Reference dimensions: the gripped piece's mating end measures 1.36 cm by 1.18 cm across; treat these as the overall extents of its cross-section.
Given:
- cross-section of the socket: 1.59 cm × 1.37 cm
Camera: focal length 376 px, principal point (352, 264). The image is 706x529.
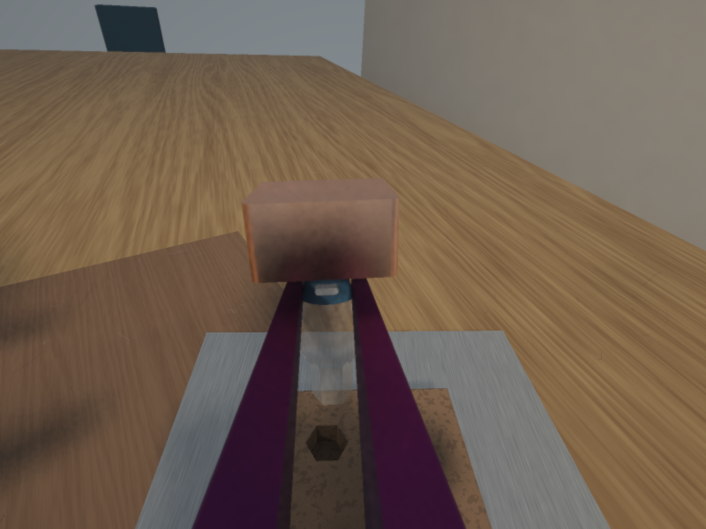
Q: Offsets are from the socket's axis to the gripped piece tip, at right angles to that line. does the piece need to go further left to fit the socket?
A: yes
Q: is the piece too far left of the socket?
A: no
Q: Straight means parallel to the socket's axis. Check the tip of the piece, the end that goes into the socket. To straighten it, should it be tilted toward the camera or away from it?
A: Away from it
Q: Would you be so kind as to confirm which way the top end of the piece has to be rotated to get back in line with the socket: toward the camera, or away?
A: Toward
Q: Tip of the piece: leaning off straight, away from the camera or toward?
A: Toward
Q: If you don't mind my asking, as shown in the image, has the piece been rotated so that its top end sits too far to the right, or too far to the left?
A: Its top end sits 4° too far to the left.
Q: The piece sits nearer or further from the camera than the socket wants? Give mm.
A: Further, 1.0 mm.
